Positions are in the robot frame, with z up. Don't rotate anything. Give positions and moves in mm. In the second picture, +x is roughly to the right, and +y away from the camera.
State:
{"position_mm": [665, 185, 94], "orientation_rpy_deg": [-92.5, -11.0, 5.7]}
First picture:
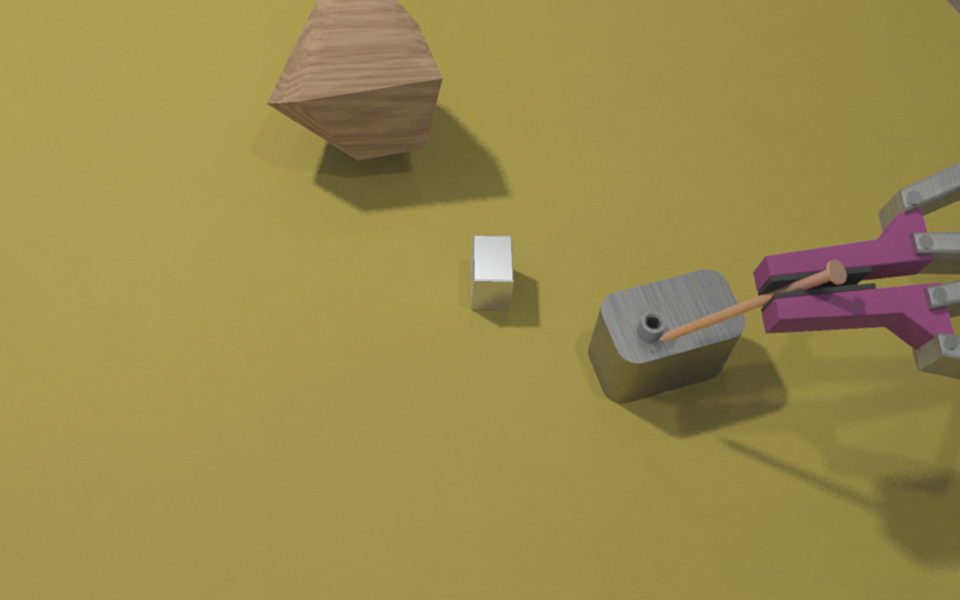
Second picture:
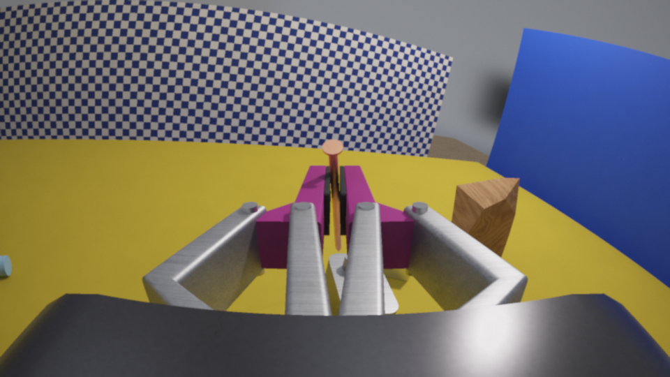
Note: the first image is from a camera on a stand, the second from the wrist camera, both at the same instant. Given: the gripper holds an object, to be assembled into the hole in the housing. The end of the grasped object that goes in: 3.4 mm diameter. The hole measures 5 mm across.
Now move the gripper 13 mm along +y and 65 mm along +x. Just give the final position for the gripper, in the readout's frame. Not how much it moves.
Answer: [730, 198, 94]
